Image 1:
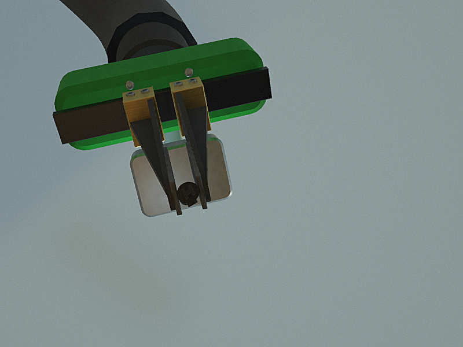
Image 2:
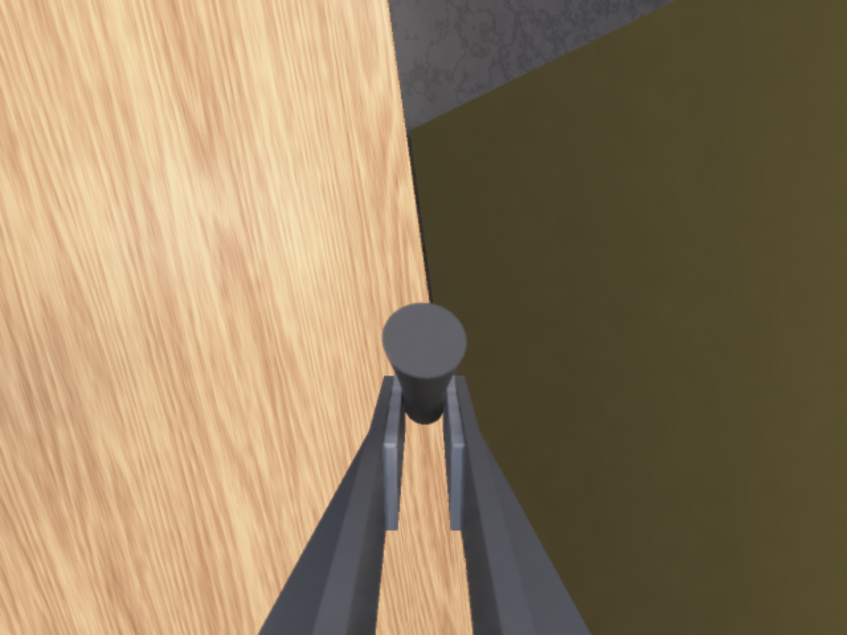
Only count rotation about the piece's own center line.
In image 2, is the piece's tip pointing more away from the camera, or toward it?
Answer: Away

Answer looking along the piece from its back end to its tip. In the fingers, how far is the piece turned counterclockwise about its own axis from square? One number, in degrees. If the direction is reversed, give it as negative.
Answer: -16
